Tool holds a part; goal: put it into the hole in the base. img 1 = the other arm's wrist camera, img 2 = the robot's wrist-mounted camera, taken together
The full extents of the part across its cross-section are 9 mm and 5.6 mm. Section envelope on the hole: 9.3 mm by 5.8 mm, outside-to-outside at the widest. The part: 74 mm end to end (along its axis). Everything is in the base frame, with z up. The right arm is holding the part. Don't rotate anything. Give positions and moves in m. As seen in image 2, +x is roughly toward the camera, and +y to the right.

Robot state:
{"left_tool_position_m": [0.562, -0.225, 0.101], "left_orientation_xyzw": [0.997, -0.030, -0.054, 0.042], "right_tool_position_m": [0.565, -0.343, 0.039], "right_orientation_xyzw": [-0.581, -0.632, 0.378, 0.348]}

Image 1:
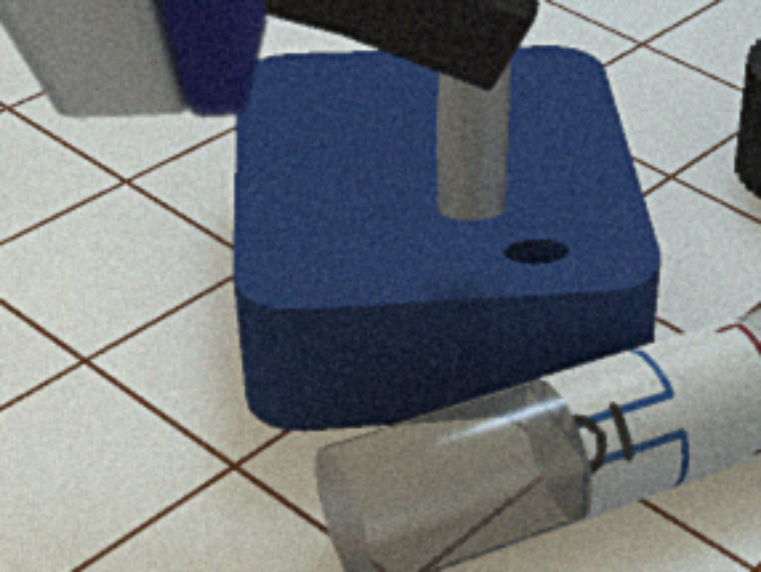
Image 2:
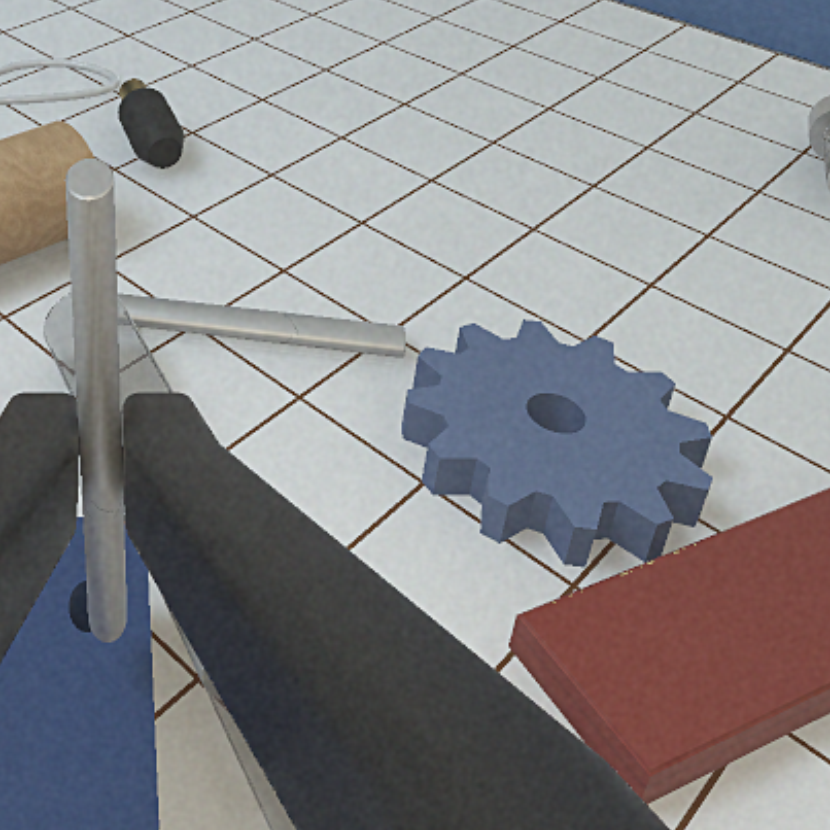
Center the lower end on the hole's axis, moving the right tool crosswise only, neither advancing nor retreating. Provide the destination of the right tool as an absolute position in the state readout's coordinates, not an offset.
[0.556, -0.347, 0.039]
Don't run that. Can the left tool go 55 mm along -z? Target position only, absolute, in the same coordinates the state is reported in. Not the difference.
[0.562, -0.225, 0.046]
